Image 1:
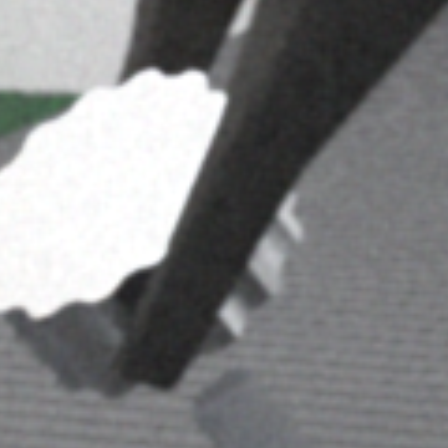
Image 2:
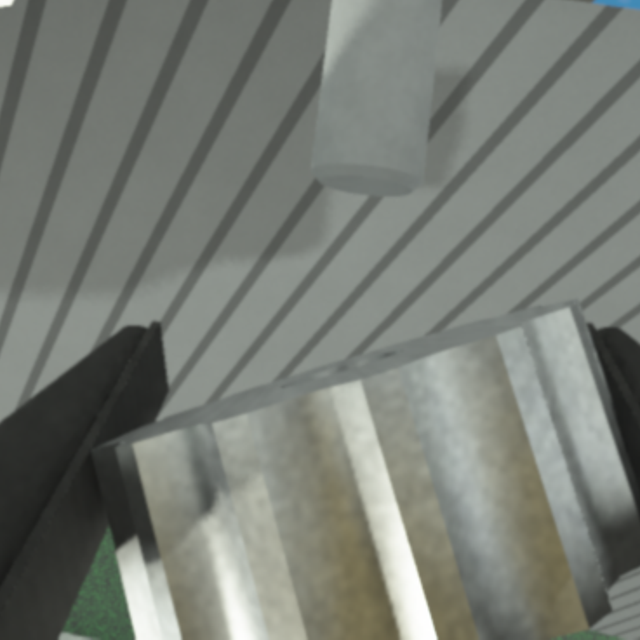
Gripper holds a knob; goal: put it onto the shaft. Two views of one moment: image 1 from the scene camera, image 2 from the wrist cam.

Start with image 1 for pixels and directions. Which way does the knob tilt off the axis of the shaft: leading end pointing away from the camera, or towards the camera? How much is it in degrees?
23 degrees away
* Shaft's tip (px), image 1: (217, 388)
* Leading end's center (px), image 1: (165, 277)
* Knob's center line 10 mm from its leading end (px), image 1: (118, 218)
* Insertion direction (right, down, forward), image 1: [0.63, 0.73, 0.25]
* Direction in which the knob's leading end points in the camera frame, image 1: [0.58, 0.55, 0.60]
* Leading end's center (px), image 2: (342, 368)
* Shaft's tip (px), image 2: (365, 186)
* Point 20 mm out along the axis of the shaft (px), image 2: (334, 457)
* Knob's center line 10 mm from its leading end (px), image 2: (384, 511)
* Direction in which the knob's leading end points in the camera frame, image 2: [-0.29, -0.95, 0.12]
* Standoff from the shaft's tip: 13.5 mm
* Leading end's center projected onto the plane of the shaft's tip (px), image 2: (364, 178)
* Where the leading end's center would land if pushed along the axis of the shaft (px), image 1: (239, 371)
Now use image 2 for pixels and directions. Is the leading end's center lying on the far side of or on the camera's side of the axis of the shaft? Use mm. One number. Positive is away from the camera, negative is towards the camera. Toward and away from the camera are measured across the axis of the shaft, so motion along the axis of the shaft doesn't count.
-3.0
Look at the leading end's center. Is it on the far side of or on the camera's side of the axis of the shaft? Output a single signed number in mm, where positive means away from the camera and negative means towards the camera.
-3.0
